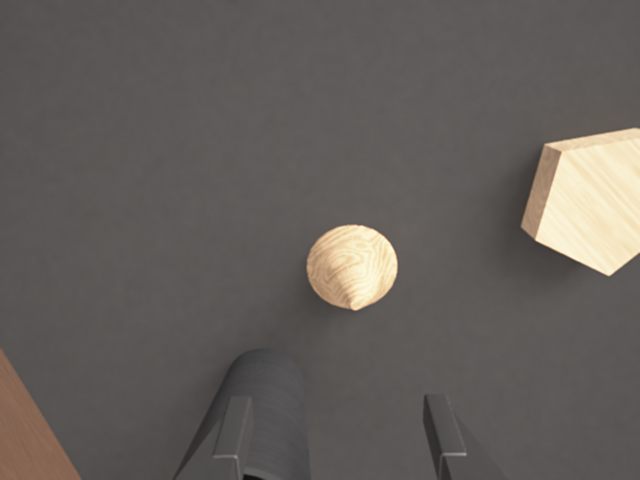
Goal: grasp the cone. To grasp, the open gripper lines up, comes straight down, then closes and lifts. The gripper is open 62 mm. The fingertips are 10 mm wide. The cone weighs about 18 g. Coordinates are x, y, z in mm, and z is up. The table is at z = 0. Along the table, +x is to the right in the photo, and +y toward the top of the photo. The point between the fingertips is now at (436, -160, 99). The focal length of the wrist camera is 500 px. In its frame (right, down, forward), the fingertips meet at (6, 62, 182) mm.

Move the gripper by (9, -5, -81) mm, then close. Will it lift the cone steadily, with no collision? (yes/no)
no

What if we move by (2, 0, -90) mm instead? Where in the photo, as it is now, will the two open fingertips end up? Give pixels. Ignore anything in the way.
(280, 297) and (397, 295)

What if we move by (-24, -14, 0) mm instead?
(191, 439) and (356, 437)

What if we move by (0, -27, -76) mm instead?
(276, 355) and (394, 353)

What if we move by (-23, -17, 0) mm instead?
(193, 445) and (357, 444)
